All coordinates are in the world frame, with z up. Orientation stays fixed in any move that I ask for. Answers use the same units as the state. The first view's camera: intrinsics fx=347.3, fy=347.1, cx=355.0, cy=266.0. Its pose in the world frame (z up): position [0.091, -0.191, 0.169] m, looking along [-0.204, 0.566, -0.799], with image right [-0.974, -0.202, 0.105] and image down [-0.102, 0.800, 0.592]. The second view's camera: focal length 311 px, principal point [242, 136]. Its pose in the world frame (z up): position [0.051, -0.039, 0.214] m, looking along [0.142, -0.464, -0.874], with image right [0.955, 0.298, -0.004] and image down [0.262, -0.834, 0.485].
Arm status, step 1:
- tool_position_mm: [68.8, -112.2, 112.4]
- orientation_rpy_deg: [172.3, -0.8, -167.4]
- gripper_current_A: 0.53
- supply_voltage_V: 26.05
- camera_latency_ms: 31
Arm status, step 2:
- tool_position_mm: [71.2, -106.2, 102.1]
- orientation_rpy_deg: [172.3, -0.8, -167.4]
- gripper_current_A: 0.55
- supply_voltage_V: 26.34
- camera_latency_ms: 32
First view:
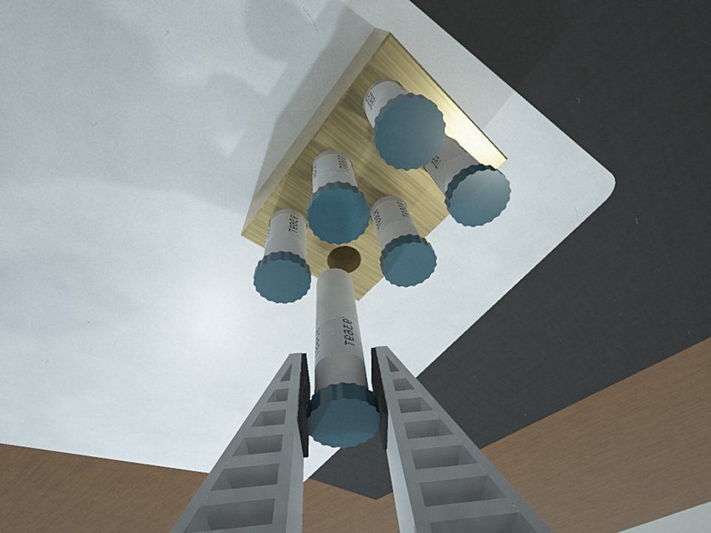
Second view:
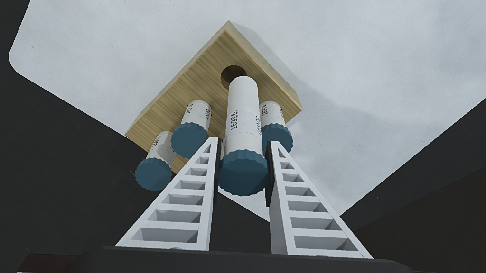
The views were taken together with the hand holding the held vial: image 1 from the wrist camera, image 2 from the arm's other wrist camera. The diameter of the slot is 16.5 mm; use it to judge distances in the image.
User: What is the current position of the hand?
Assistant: [71.2, -106.2, 102.1]
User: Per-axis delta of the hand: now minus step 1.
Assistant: [2.4, 6.0, -10.3]
